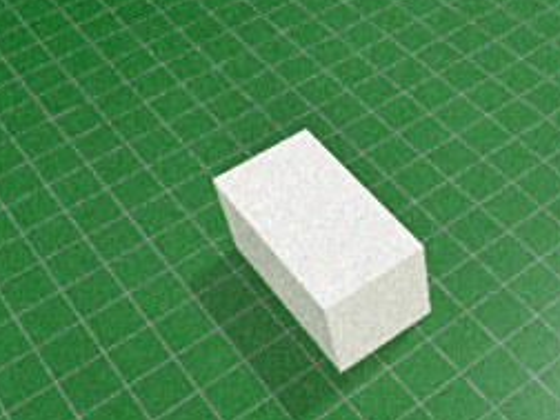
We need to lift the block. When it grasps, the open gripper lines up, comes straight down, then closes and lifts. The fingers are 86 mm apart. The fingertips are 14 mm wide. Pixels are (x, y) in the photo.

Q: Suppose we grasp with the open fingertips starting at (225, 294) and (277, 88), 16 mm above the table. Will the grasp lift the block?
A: No.
